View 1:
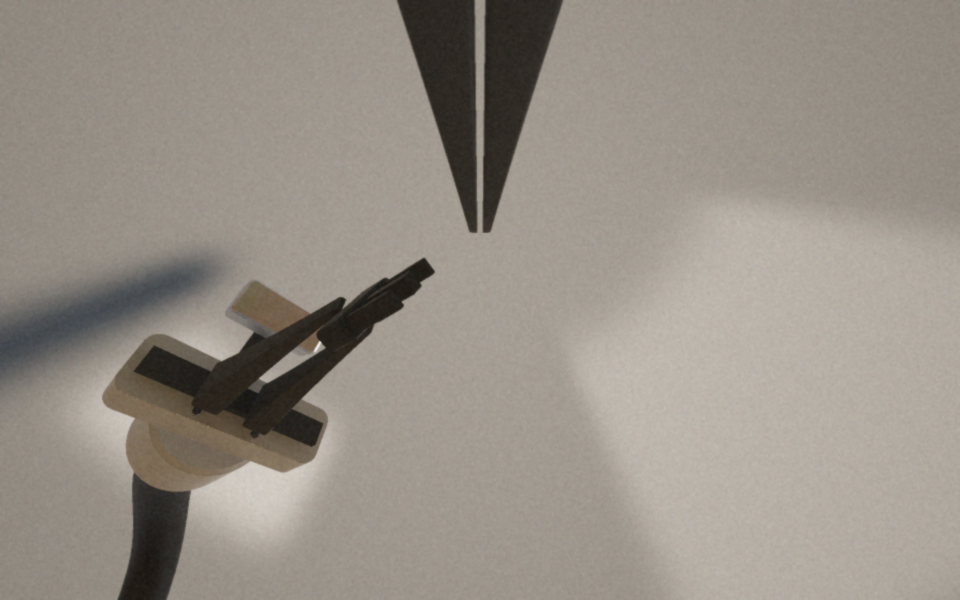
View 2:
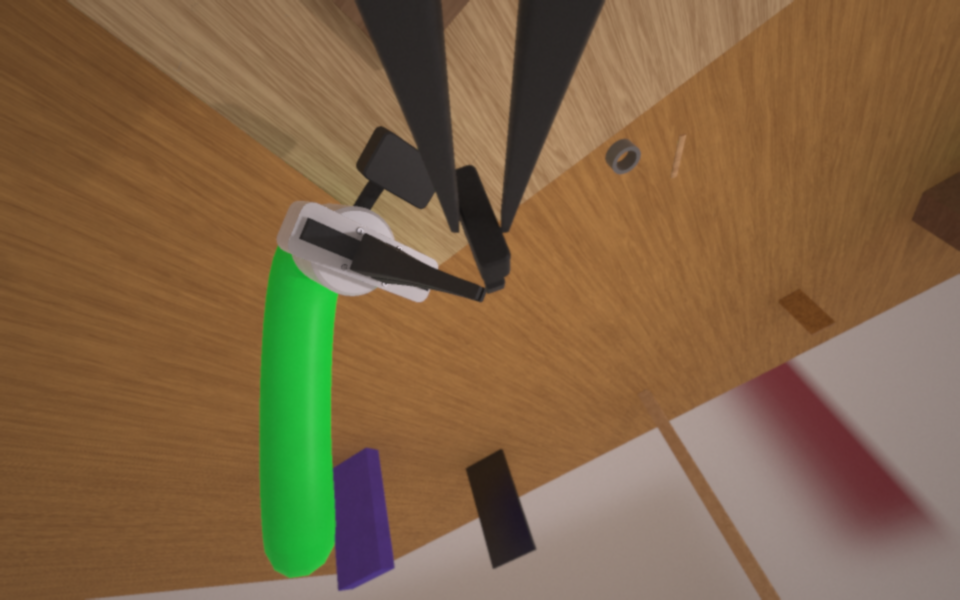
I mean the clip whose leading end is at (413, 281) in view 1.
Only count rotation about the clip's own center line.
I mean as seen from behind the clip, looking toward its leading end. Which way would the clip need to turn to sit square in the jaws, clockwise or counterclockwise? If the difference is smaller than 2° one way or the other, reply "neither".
Clockwise
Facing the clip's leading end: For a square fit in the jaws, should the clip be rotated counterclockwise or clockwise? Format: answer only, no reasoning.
Counterclockwise
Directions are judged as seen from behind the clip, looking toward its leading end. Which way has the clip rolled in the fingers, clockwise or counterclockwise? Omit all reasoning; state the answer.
Counterclockwise
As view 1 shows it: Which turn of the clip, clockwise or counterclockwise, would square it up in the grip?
Counterclockwise
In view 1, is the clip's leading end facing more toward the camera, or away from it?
Toward
